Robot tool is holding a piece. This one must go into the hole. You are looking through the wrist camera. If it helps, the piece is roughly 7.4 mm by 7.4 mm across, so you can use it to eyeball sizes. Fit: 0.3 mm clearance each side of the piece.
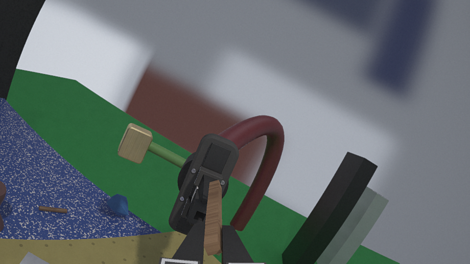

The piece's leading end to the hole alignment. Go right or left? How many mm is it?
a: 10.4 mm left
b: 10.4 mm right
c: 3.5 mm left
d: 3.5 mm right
a
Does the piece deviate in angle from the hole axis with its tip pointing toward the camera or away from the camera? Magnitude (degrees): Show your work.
Tip at (215, 185)
50 mm back along its center line: (213, 219)
If it were straight, that would be at (215, 214)
The difference has a component of 4.9 px away from the camera
At about 1.48 px/mm, that's 4.9 / 1.48 = 3.3 mm
Its back end leans asin(3.3 / 50) = 4° that way, so its tip points toward the camera
Answer: 4° toward
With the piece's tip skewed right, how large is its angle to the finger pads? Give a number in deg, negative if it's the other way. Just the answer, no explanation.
1
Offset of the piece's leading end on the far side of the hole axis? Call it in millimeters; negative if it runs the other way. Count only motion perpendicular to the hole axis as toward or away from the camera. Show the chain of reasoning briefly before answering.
Tip at (215, 185), hole at (199, 216)
Gap along the axis ≈ 4.5 mm
Pushed straight in, it lands at (215, 183)
Its miss has a component of 34.6 px toward the camera
Scale that way ≈ 1.12 px/mm
Offset = 34.6 / 1.12 = 30.9 mm
Answer: -30.9
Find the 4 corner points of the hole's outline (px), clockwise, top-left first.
(197, 210), (206, 214), (202, 222), (193, 218)
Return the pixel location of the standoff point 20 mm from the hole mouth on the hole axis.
(198, 228)
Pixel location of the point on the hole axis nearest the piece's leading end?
(199, 219)
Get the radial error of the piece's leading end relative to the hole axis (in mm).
32.7
